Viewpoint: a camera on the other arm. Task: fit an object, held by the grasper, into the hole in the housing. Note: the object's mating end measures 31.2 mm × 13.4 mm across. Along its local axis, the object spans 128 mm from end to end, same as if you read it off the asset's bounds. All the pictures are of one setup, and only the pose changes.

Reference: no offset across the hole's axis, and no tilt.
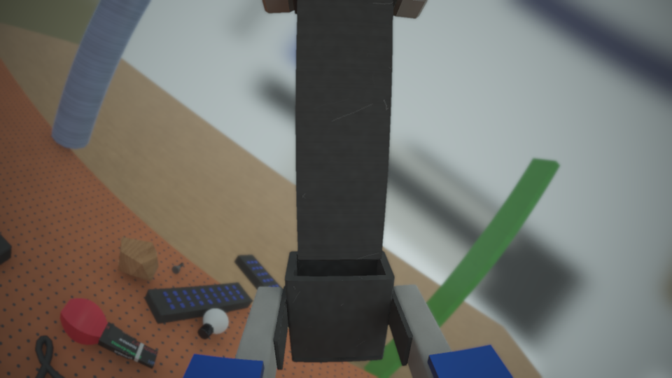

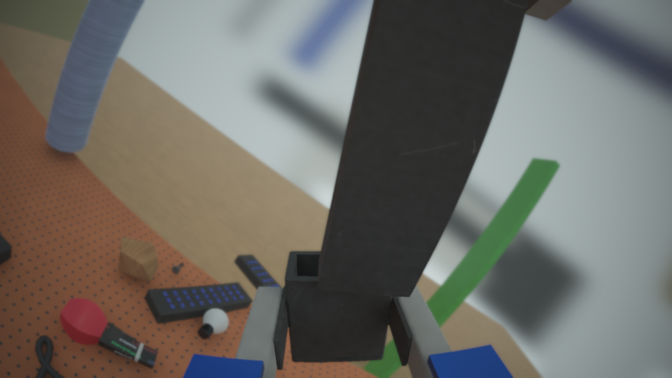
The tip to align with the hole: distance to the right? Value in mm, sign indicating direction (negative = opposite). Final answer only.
-9
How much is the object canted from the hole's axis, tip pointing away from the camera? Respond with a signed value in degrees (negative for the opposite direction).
16
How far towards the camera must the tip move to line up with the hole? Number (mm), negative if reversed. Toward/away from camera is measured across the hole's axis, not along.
-17
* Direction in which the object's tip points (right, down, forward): [-0.18, 0.83, 0.53]

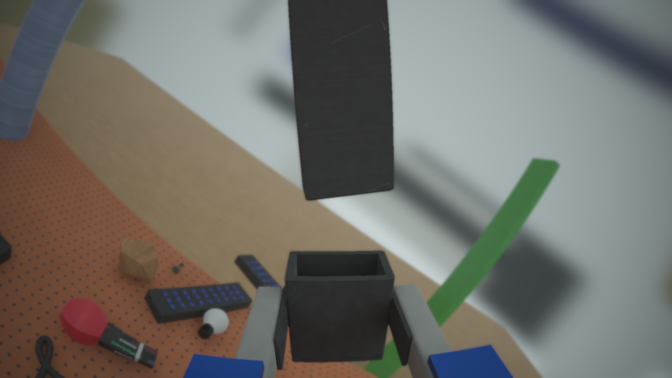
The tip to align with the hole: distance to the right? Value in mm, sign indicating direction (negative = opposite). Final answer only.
-2
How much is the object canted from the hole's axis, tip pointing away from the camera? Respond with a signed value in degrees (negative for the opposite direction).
4
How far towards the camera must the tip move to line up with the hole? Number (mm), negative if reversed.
0
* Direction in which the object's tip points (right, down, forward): [0.06, 0.94, 0.34]

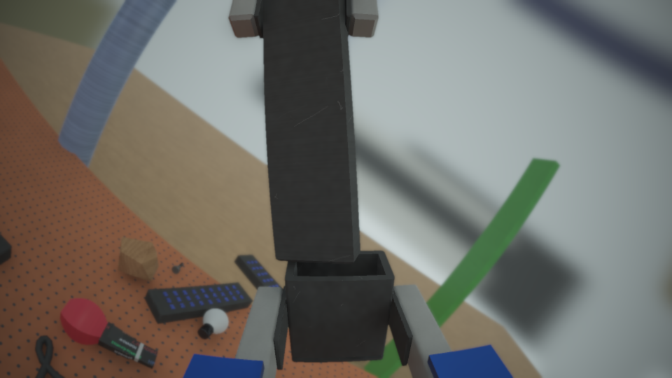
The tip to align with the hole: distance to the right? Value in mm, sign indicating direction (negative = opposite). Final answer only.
8
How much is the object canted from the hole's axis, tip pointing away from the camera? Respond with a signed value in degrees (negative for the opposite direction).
-11
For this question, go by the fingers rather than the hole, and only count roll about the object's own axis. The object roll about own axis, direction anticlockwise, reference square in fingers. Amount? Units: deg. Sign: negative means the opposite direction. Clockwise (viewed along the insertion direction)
-18
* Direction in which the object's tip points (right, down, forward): [0.06, 0.99, 0.09]

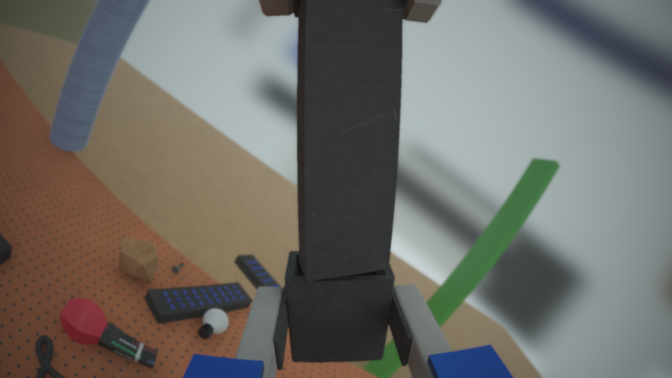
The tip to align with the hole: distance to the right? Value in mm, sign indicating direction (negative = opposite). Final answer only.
-2
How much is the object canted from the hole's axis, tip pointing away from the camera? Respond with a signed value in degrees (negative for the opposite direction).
0
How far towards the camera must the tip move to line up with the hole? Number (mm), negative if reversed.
-6
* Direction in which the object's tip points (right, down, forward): [-0.02, 0.96, 0.28]

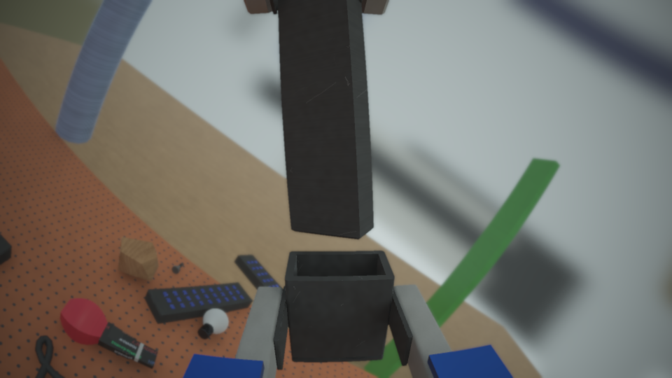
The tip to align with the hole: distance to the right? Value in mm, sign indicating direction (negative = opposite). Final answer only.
3
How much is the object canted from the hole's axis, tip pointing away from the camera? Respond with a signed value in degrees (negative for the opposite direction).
-7
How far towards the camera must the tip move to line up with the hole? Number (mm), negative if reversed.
7
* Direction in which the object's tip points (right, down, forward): [0.06, 0.98, 0.17]

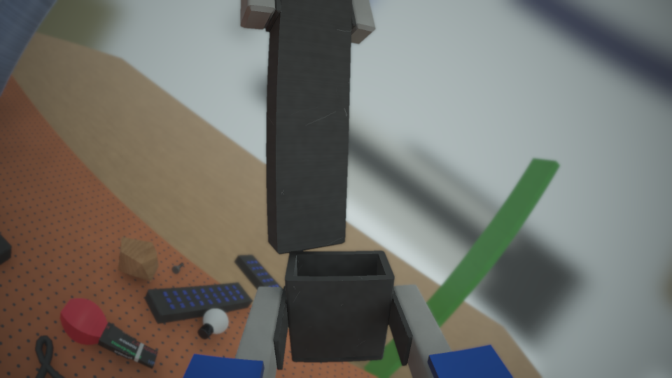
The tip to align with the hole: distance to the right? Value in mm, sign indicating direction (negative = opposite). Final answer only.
13
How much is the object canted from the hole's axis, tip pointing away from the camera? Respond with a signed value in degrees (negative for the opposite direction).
-5
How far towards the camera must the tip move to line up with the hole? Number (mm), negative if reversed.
14
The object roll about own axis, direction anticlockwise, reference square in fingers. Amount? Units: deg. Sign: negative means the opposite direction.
0
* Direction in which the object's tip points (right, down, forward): [-0.03, 0.98, 0.19]

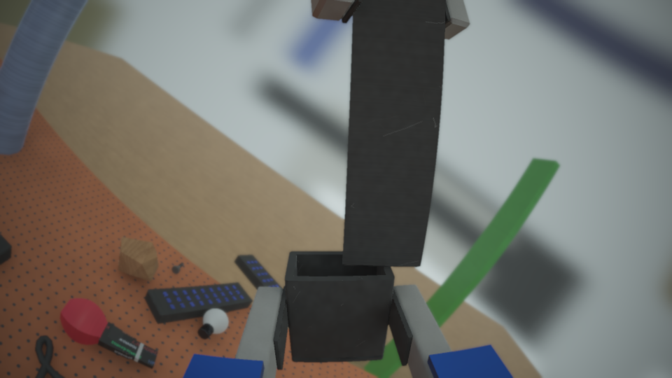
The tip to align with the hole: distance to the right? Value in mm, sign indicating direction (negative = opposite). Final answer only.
-17
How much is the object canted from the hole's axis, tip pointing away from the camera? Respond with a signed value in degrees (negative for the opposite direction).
1
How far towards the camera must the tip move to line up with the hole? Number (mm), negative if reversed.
5
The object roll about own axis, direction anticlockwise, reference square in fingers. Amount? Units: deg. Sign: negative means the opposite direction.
-22
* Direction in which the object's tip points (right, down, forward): [-0.03, 0.95, 0.31]
